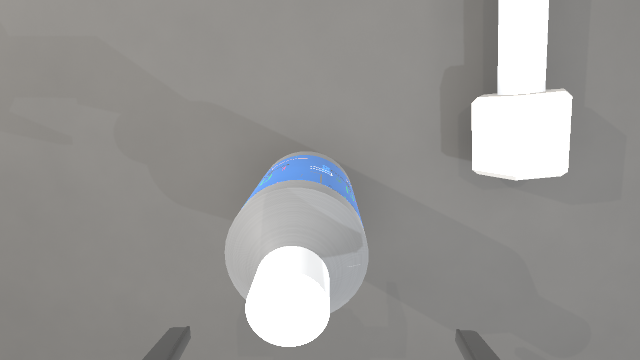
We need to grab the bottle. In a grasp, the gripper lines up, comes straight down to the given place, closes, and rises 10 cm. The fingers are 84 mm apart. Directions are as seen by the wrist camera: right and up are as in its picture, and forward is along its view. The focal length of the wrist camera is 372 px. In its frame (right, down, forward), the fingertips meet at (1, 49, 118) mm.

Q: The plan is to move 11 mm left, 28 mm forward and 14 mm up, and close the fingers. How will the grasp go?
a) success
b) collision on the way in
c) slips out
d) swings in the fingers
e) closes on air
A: a
